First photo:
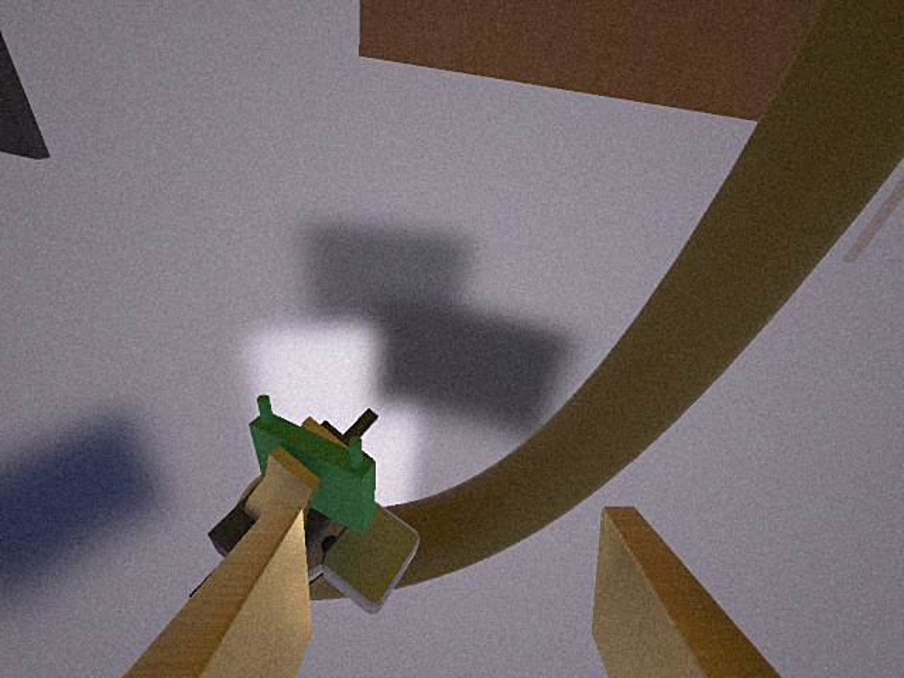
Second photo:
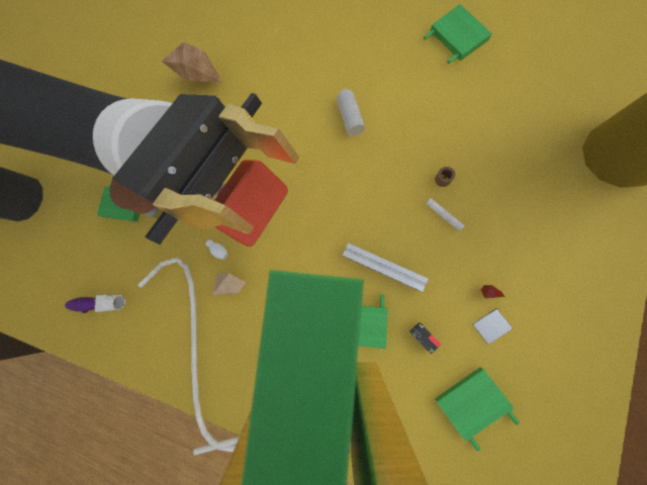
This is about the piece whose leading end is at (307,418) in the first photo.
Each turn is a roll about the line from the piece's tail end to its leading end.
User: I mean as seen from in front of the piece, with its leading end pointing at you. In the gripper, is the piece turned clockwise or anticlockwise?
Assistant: anticlockwise
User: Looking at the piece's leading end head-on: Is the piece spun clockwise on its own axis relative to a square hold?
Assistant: no
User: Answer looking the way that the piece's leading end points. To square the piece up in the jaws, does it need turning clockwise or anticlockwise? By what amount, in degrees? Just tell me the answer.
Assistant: anticlockwise, 6 degrees
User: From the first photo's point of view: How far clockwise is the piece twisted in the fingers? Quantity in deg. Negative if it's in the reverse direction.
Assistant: -6
